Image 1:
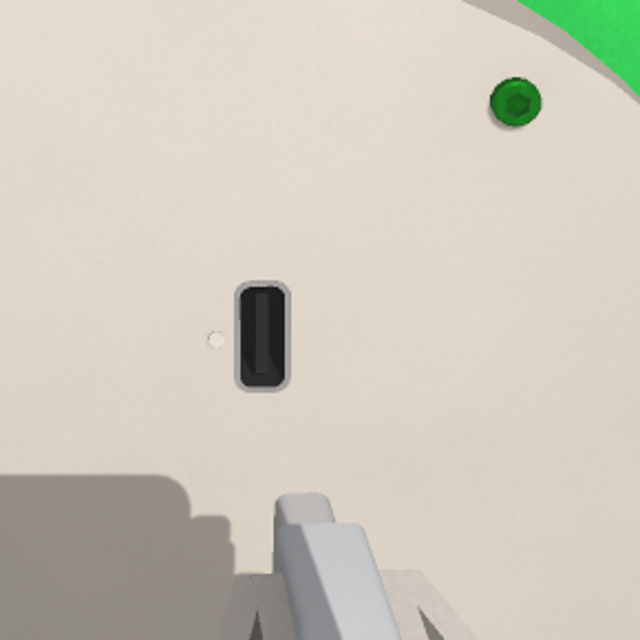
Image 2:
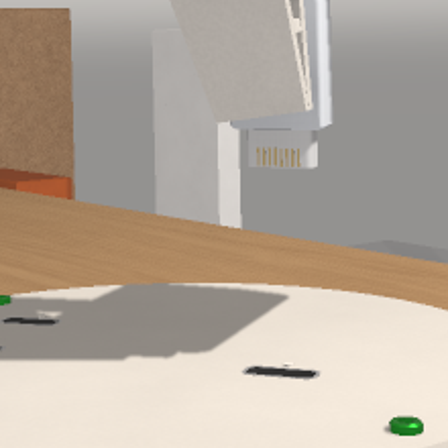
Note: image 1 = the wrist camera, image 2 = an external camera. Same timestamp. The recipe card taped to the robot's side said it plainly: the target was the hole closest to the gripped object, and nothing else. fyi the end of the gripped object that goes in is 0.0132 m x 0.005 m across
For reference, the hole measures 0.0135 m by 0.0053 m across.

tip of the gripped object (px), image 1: [299, 553]
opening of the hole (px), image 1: [262, 337]
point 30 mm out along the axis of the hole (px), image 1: [289, 497]
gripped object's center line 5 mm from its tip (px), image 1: [309, 591]
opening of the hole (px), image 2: [281, 372]
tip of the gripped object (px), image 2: [282, 166]
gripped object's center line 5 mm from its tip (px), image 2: [281, 141]
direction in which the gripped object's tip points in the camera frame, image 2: [0.03, 1.00, 0.08]
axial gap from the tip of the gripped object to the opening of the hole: 40 mm
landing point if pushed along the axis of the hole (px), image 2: [287, 372]
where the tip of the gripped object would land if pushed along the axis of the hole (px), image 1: [262, 328]

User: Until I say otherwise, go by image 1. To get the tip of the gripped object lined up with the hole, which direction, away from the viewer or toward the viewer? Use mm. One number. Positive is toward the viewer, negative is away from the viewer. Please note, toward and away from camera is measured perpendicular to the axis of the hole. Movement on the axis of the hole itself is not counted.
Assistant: -1

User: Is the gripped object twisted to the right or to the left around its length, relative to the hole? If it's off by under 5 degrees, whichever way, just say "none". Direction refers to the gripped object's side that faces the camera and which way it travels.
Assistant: none

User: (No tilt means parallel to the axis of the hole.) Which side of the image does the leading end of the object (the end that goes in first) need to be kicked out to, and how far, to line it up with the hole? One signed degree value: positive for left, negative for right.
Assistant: -4°

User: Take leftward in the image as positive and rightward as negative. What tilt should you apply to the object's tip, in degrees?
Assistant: -4°

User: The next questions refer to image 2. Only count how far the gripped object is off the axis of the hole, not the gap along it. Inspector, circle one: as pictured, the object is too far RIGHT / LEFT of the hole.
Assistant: Right

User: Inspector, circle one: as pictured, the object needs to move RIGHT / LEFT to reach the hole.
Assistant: Left
